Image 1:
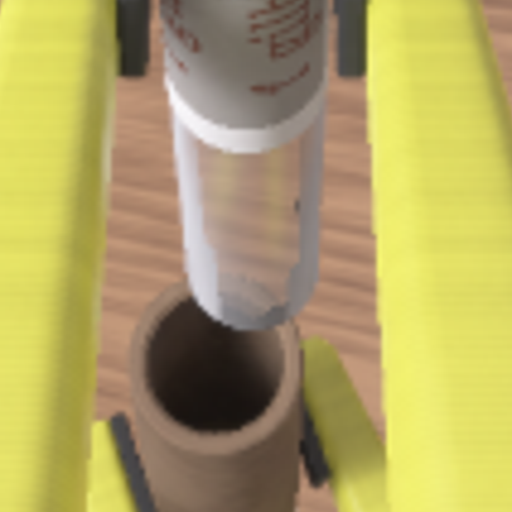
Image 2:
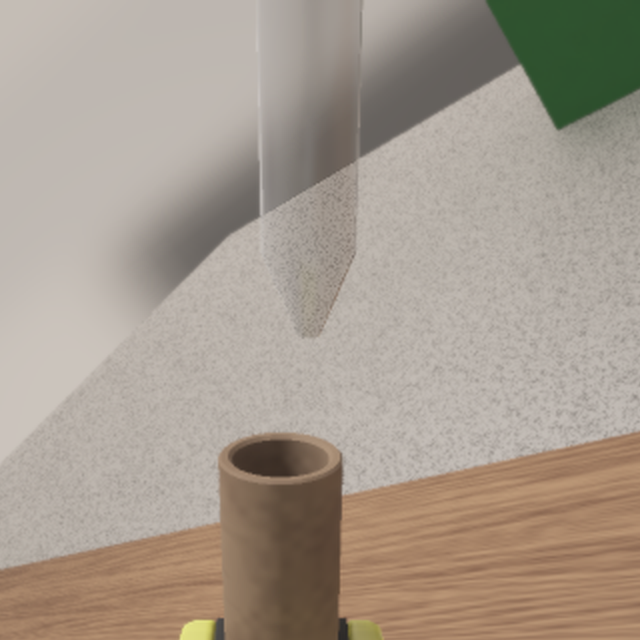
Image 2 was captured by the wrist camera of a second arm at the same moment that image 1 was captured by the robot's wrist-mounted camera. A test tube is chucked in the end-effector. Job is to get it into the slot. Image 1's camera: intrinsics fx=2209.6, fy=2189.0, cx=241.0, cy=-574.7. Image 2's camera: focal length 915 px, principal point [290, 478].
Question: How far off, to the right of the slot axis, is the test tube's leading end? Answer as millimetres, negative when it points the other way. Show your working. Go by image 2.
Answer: Tip at [308, 335], slot at [280, 454]
Gap along the axis ≈ 18.1 mm
Pushed straight in, it lands at [307, 458]
Its miss has a component of 26.7 px right
Scale that way ≈ 7.0 px/mm
Offset = 26.7 / 7.0 = 3.8 mm
So: +3.8

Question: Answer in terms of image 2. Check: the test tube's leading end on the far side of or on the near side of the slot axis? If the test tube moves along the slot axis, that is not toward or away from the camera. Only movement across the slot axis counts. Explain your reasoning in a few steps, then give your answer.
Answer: Image 2: tip at [308, 335], slot at [280, 454]
Image 1: tip at [254, 300], slot at [215, 359]
Let g be the gap along the axis, d the offset away from image 2's camera, and s the offset to the right in image 2
s ≈ 3.8 mm
In image 2 it looks 16.1 mm out along the axis: 0.91 g + 0.4 d - 0.01 s = 16.1
In image 1 it looks 5.0 mm out along the axis: 0.28 g + 0.92 d + 0.27 s = 5.0
Solving: g = 18.3 mm, d = -1.2 mm
So: near side
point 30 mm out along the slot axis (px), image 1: [210, 261]
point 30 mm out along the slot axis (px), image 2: [279, 243]
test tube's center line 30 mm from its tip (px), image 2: [309, 92]
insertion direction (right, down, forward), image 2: [0.00, 0.90, 0.43]
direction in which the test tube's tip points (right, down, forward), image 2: [0.01, 0.91, 0.42]
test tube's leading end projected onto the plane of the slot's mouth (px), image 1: [255, 357]

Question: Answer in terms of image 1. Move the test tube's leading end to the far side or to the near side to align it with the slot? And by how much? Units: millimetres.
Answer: near side, 0.1 mm
